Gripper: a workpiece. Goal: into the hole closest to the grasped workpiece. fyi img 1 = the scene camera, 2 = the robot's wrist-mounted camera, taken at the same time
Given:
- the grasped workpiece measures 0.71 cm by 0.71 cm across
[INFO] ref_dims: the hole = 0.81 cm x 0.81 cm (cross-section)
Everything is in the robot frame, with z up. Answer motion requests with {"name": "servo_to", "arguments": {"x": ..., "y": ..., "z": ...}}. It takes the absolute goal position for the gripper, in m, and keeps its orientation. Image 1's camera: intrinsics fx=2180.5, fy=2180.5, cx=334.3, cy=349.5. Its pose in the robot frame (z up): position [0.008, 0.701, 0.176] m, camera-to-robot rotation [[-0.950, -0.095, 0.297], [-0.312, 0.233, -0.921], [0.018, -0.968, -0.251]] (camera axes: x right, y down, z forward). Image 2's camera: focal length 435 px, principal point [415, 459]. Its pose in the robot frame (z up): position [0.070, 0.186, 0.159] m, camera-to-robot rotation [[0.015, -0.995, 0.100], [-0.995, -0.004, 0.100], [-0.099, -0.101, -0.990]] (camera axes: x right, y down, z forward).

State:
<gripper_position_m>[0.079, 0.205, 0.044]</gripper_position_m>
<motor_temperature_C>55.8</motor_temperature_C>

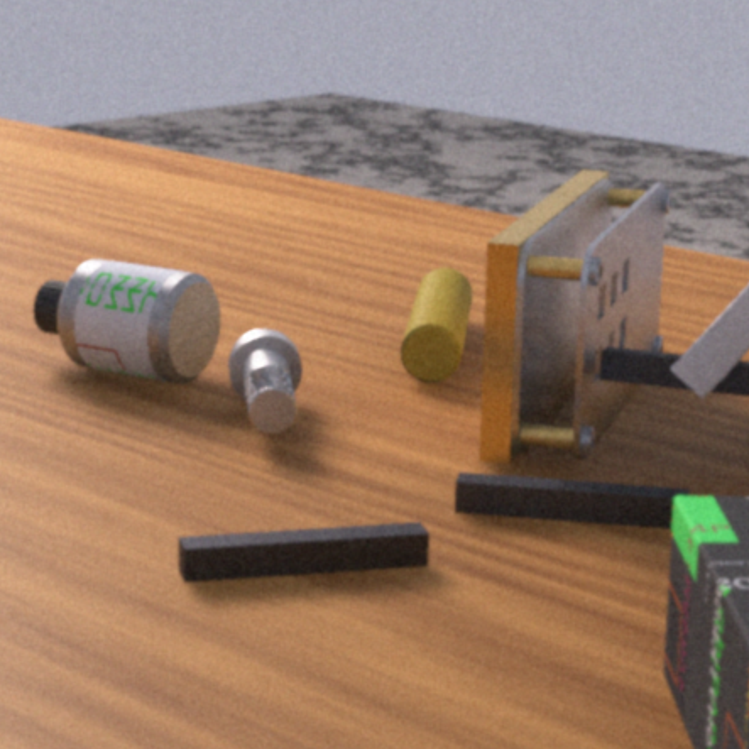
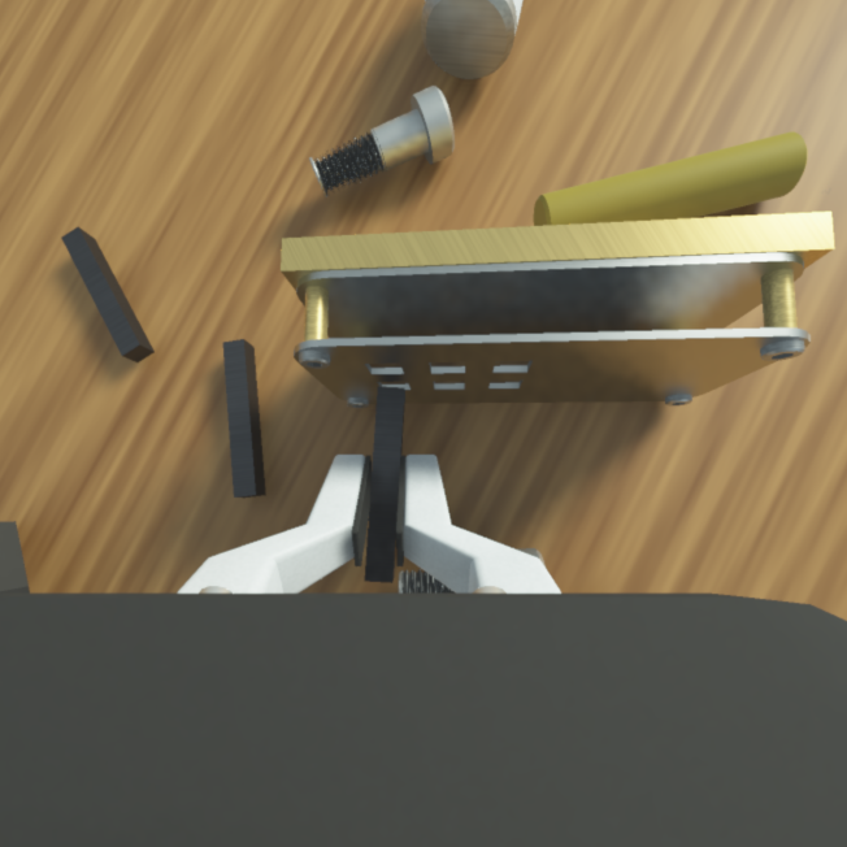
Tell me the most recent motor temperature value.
55.8 C

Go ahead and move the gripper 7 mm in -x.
{"name": "servo_to", "arguments": {"x": 0.072, "y": 0.205, "z": 0.044}}
